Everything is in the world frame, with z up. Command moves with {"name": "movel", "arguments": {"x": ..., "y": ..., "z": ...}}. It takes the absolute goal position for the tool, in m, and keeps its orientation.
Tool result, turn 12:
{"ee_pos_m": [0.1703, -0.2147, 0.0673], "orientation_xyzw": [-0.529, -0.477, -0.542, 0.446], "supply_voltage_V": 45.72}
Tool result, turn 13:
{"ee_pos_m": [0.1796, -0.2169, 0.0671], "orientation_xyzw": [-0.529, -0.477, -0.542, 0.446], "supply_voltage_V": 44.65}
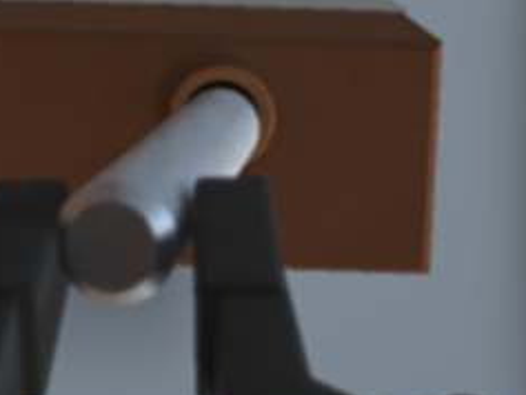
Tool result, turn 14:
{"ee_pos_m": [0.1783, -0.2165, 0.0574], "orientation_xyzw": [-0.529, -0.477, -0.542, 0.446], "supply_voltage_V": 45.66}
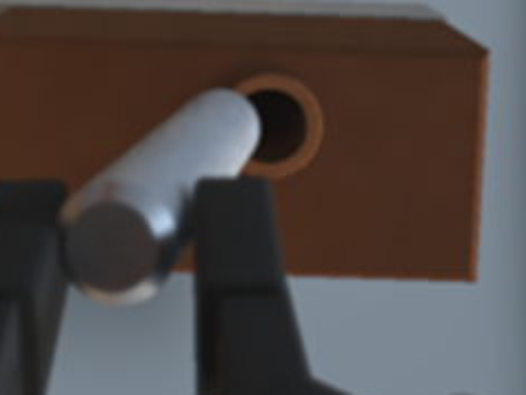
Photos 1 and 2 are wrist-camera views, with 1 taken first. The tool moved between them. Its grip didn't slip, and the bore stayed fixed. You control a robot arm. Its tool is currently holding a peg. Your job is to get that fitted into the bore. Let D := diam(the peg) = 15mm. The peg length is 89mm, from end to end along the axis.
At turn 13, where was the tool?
[0.1796, -0.2169, 0.0671]
